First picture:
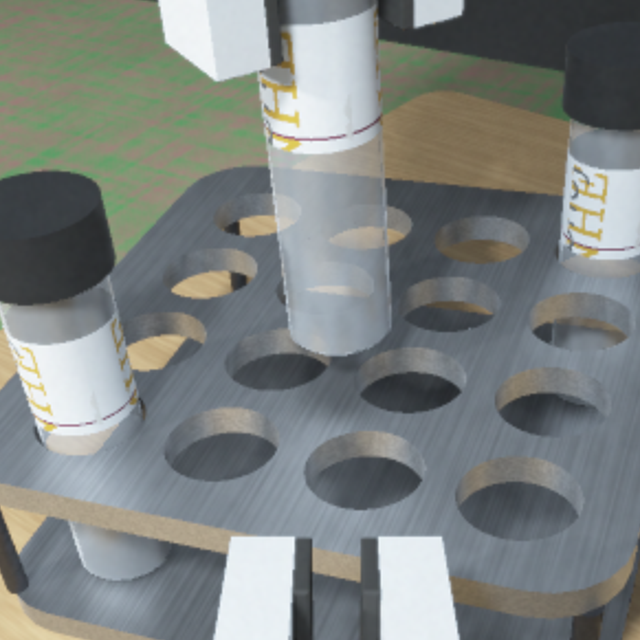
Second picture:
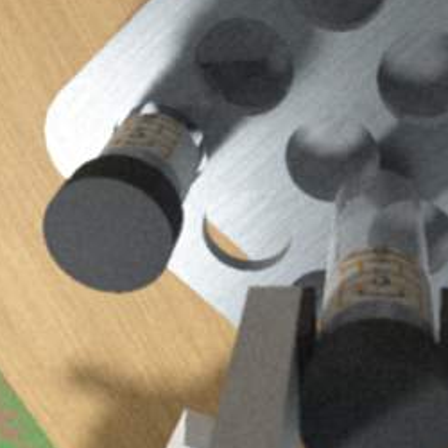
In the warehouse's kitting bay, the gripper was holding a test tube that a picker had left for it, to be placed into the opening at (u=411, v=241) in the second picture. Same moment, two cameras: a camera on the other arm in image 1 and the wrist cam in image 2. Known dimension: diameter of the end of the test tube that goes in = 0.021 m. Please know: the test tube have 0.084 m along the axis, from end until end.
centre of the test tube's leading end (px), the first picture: (340, 329)
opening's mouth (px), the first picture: (410, 379)
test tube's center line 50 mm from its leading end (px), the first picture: (319, 81)
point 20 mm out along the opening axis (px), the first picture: (408, 293)
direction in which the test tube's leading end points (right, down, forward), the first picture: [0.08, 0.72, 0.69]
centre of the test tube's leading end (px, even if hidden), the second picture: (377, 208)
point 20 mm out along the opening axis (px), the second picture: (414, 279)
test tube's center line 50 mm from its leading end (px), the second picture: (377, 315)
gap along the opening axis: 0.0082 m
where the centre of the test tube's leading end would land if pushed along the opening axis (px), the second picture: (377, 194)
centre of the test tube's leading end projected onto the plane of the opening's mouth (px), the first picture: (343, 363)

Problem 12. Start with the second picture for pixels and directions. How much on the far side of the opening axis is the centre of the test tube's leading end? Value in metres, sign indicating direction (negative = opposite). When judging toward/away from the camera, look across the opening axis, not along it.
-0.0131

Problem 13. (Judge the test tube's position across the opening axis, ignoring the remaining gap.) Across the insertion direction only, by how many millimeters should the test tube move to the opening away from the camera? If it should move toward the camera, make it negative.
+13.1 mm

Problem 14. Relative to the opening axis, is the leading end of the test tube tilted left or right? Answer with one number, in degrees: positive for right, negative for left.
0

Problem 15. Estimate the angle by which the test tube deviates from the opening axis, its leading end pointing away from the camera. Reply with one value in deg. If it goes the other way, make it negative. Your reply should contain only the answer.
1

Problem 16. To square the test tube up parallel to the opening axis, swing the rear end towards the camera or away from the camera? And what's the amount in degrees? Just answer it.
away, 1 degree

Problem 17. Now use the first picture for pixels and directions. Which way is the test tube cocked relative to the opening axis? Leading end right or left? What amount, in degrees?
right, 1 degree

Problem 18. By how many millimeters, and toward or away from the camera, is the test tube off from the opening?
7.1 mm away from the camera.
